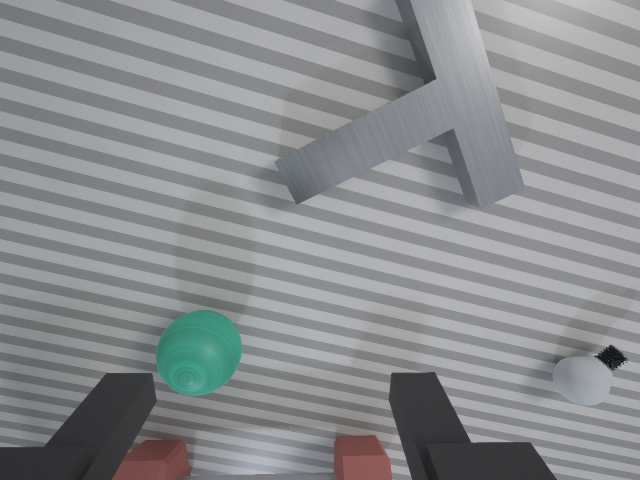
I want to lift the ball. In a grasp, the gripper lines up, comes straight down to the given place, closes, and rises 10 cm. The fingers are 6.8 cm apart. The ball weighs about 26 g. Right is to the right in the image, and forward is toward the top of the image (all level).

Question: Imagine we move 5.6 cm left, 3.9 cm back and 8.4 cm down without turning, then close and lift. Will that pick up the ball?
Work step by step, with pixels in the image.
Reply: Open fingertips: [130, 336] and [252, 336]
Their height above the table: 1.3 cm
Way in: clear.
The fingers overlap it by 3.1 cm from their tips.
Width at the pads: 4.2 cm
Once gripped, the pads press on it head-on.
Weight: about 26 g
Center of mass: [200, 351], 0.3 cm horizontally from the middle of where it's gripped
The pads can hold that.
Answer: Yes
